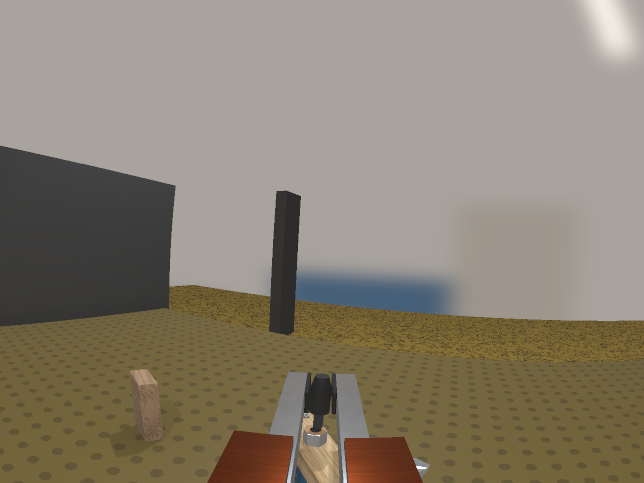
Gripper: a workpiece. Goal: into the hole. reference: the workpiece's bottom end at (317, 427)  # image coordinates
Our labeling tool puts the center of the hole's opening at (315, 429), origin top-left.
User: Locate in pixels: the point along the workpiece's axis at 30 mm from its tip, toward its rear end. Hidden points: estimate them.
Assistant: (322, 378)
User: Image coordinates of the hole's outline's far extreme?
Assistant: (315, 426)
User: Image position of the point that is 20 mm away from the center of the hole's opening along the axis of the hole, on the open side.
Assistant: (317, 397)
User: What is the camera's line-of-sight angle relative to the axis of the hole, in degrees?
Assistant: 59 deg
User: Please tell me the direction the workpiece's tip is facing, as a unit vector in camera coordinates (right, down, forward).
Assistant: [-0.08, 1.00, -0.03]
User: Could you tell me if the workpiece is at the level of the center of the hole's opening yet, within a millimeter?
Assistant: yes
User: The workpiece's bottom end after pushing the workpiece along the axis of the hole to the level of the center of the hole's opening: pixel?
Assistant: (317, 427)
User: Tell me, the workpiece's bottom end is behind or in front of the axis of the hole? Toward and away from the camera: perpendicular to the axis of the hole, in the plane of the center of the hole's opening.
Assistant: behind
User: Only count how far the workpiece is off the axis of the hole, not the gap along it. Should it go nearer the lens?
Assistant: Yes
